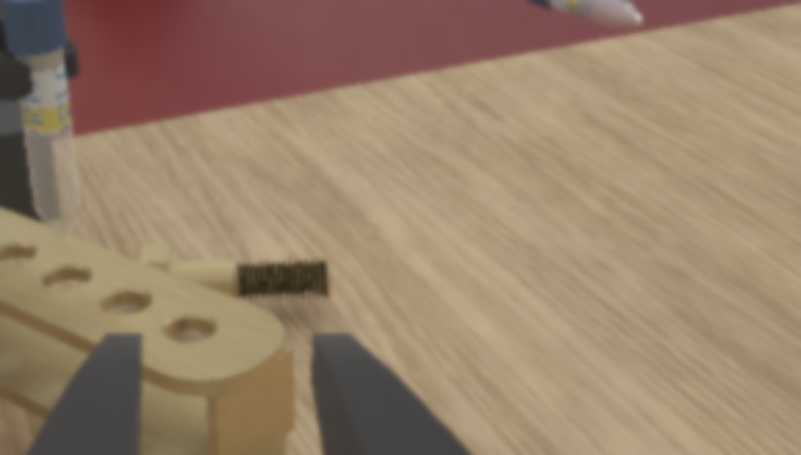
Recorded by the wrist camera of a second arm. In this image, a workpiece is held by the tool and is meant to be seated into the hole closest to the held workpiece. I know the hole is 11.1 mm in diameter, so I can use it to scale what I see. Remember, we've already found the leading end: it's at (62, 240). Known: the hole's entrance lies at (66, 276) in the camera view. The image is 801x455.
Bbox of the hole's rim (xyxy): [43, 265, 89, 288]
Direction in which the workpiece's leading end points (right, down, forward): [0.08, 0.84, 0.54]
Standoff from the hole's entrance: 9.6 mm
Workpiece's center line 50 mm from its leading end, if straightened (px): (35, 29)
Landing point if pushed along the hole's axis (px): (66, 276)
